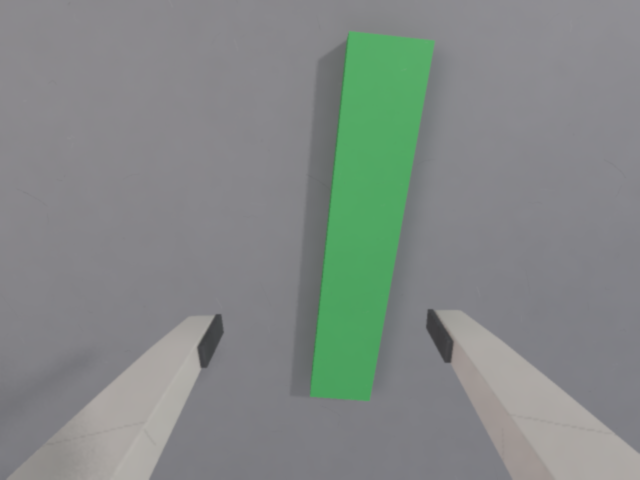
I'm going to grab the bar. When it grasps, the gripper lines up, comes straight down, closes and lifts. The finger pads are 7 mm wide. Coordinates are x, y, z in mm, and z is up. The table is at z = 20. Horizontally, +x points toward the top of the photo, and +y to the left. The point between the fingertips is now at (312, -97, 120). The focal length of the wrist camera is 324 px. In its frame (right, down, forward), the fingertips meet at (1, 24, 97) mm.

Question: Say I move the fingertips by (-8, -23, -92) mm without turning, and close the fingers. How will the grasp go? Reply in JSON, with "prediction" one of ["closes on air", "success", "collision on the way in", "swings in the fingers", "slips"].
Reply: {"prediction": "success"}

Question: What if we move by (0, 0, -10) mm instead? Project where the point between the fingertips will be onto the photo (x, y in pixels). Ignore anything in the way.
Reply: (324, 304)

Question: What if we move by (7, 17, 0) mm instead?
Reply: (267, 298)

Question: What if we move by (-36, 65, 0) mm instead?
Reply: (131, 413)

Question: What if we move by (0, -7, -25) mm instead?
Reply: (343, 283)
